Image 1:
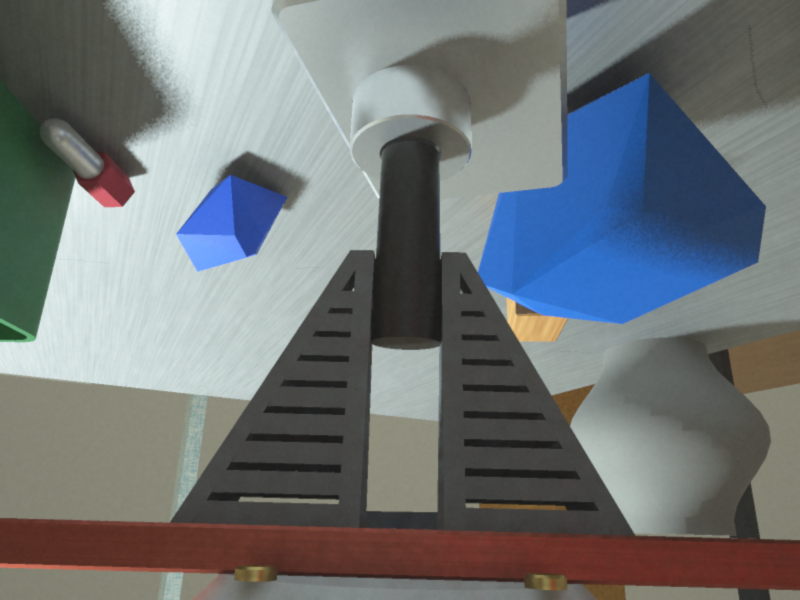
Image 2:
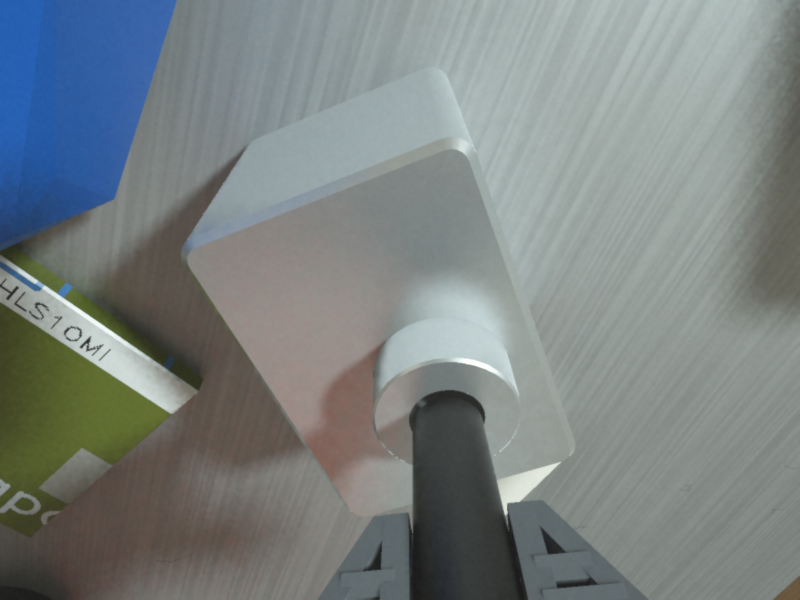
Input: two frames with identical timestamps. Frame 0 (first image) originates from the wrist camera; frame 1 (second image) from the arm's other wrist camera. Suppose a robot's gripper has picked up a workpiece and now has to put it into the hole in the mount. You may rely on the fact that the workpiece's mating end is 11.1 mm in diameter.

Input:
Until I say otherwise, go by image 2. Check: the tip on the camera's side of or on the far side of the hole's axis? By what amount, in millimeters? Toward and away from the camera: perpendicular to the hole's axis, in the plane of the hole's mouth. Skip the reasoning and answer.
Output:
Far side, 0.8 mm

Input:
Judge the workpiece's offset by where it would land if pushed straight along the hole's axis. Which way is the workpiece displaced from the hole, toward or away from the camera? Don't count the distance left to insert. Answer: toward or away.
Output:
away

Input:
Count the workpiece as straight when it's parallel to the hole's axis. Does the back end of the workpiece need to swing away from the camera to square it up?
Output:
Yes

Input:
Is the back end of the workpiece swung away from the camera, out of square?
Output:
No
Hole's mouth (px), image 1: [410, 154]
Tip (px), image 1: [410, 155]
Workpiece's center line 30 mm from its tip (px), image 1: [406, 316]
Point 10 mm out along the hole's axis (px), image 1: [409, 202]
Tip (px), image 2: [447, 426]
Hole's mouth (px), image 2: [447, 419]
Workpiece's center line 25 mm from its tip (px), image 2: [464, 567]
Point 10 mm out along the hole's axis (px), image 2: [453, 471]
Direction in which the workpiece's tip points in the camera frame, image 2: [0.00, -0.43, 0.90]
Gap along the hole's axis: 0.7 mm
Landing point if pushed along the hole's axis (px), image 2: [447, 423]
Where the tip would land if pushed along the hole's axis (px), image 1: [410, 152]

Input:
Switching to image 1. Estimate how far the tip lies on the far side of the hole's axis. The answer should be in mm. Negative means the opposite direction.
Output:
-0.8

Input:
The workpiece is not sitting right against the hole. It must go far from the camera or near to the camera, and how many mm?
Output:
Far from the camera, by 0.8 mm.

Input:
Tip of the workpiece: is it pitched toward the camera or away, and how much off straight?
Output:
Toward, 5.9°
